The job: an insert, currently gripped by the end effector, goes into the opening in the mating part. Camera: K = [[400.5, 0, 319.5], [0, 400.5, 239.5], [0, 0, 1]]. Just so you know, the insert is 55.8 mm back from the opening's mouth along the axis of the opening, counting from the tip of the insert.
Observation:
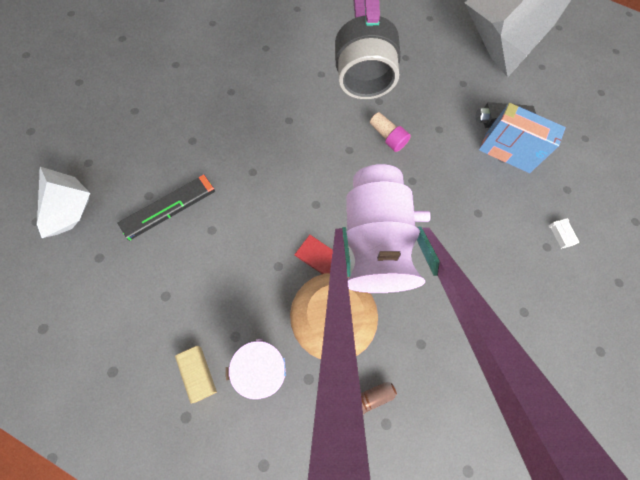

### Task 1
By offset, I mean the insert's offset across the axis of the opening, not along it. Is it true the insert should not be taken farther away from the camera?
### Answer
No

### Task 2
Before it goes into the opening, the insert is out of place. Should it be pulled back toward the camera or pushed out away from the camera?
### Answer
Pushed out

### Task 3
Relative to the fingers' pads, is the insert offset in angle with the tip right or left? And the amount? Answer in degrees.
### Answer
0°
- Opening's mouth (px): (368, 79)
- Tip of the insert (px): (377, 176)
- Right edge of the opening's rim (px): (393, 76)
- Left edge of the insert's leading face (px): (354, 178)
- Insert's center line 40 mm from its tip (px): (383, 264)
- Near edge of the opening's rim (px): (367, 61)
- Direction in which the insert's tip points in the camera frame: [-0.01, -0.94, 0.34]
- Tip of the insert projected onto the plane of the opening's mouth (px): (371, 74)
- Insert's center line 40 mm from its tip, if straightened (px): (383, 264)
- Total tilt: 0°
